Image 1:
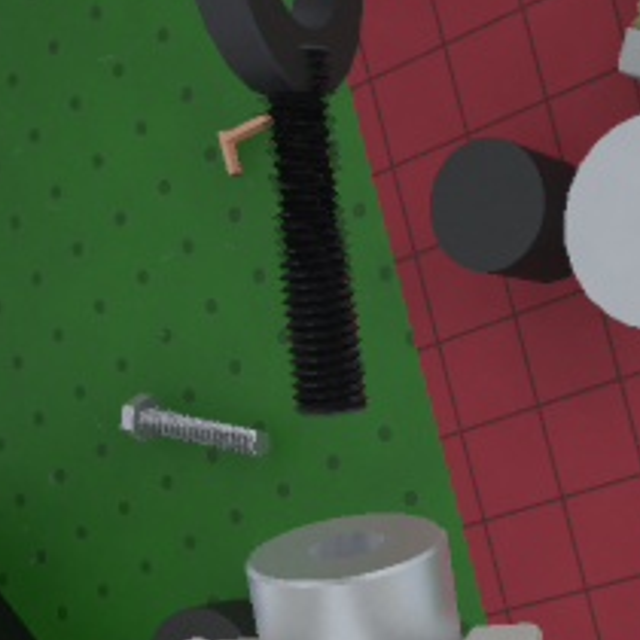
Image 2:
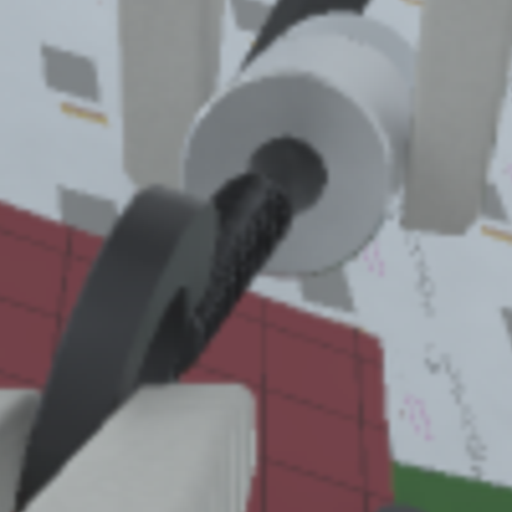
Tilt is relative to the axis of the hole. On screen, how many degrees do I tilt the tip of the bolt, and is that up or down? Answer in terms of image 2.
2.7°, down
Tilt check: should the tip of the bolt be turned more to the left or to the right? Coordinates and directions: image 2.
left
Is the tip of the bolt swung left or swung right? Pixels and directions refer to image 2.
It's swung right.
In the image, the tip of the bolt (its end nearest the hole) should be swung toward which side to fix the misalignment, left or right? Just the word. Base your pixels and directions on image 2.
left
